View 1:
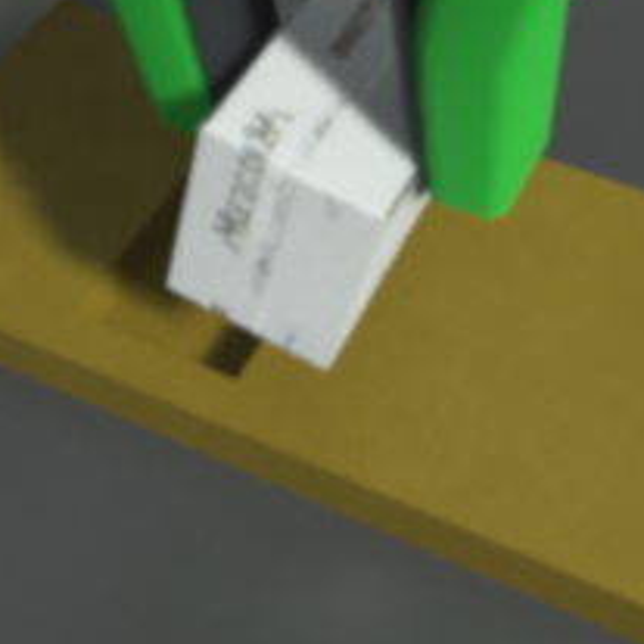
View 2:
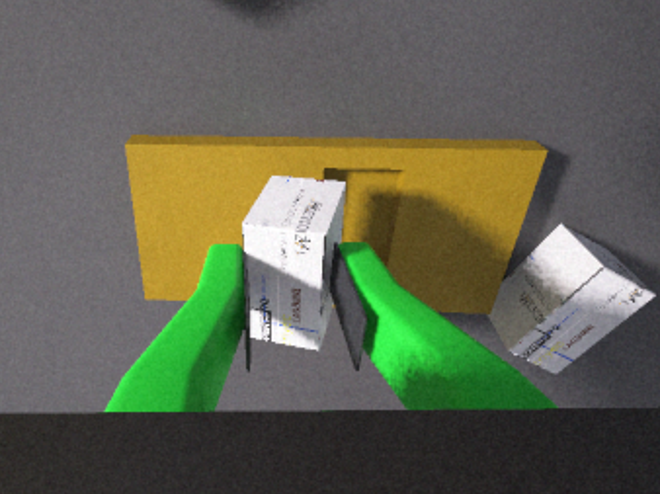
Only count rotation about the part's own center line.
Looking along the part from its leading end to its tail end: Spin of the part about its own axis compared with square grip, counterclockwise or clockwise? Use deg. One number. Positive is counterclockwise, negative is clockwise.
-3.6
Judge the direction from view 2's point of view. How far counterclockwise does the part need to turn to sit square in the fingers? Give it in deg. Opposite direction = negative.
-3.6
